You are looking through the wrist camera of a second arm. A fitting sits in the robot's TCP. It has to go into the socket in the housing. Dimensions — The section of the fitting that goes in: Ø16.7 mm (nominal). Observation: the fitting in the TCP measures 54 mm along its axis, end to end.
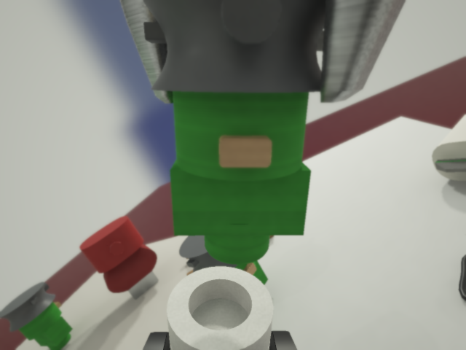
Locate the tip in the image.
[236, 245]
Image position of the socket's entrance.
[220, 301]
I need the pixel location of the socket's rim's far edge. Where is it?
[221, 279]
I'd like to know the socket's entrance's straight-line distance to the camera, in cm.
8.2 cm
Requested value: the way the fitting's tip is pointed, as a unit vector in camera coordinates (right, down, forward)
[-0.01, 0.94, 0.34]
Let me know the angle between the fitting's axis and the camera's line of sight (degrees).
57
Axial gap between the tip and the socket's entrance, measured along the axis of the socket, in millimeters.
17 mm
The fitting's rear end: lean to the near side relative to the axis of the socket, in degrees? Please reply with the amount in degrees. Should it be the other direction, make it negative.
-3
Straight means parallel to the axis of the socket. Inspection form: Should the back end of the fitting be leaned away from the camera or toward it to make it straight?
The back end should be leaned 3° toward the camera.
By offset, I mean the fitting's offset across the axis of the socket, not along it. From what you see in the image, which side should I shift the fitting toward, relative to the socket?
The left
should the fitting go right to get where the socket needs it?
no
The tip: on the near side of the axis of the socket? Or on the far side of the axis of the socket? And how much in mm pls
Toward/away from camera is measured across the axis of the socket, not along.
3 mm to the far side
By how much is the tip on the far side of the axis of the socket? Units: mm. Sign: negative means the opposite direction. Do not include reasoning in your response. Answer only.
3
